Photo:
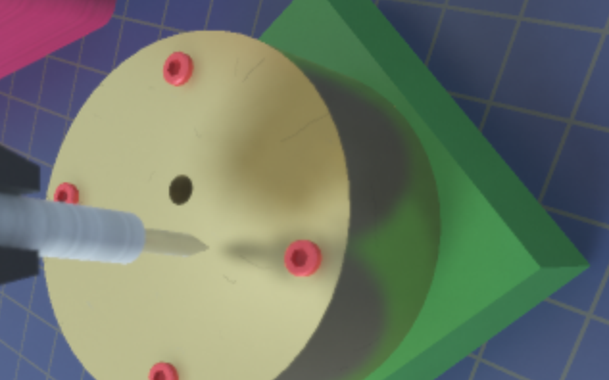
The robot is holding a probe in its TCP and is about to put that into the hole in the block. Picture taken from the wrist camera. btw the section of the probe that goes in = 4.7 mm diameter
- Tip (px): [207, 247]
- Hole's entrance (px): [180, 189]
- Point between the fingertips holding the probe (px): [20, 223]
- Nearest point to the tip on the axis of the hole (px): [174, 188]
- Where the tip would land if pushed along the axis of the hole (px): [214, 248]
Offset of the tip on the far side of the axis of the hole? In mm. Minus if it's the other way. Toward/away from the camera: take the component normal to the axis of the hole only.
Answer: -11.3
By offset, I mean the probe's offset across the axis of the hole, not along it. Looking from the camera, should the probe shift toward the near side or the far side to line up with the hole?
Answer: Far side
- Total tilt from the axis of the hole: 0.0°
